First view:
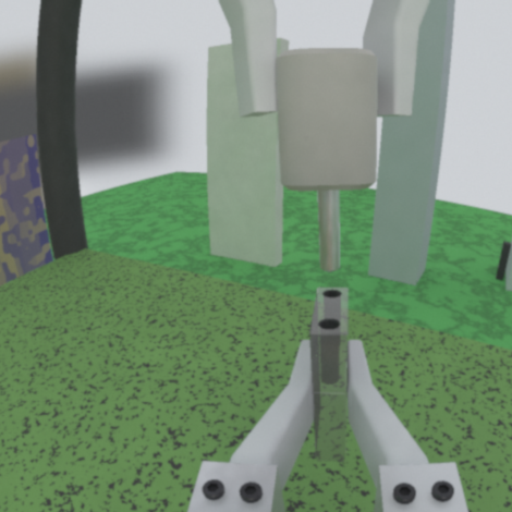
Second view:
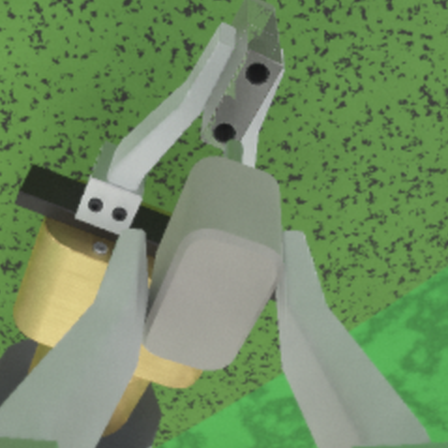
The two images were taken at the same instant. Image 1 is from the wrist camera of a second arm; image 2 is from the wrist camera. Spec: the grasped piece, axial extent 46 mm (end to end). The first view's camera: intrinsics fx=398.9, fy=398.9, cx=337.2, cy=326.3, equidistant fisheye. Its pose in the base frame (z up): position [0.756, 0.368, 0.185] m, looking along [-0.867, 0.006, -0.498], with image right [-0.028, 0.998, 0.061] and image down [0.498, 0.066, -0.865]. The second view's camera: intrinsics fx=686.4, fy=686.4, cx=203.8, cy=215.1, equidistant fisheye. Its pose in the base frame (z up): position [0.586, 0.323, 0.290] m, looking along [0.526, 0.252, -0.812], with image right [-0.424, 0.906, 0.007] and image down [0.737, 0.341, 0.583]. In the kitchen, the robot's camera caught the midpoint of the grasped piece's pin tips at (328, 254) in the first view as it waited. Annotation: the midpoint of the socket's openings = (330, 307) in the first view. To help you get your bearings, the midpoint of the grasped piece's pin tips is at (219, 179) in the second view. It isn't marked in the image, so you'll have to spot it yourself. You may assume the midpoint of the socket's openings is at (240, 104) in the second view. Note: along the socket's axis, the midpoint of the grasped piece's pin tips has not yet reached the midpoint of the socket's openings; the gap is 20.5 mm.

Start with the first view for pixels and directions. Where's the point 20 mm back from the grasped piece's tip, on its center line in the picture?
(326, 172)
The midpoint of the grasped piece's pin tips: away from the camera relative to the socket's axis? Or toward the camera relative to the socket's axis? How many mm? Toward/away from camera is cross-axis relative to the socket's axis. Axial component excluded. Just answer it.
toward, 11.2 mm
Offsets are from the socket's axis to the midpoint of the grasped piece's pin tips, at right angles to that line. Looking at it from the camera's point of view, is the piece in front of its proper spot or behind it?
front
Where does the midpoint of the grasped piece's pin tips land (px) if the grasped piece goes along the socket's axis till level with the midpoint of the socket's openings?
(329, 327)
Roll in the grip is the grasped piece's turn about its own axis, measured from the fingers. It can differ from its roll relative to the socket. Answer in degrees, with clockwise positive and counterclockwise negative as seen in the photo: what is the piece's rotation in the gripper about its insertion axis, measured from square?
+21°
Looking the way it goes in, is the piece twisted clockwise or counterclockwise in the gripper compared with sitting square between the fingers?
It's twisted clockwise in the gripper.
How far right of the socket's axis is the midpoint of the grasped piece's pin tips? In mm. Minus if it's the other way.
-0.5
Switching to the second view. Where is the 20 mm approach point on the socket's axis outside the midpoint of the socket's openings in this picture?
(240, 141)
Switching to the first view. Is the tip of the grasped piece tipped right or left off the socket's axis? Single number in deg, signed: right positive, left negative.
1
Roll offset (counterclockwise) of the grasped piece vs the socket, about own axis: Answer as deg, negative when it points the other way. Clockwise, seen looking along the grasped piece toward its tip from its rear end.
5
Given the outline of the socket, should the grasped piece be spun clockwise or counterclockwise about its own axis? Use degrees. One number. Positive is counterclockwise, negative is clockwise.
-5
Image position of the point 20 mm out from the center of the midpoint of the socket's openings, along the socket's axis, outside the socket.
(330, 241)
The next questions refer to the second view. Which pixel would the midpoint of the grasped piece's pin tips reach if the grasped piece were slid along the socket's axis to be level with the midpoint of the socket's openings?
(221, 138)
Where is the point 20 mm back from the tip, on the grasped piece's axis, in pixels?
(215, 227)
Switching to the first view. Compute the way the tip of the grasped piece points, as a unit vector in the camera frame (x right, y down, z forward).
[0.01, 0.86, 0.50]
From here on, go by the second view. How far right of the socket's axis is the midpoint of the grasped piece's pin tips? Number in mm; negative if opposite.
-4.5
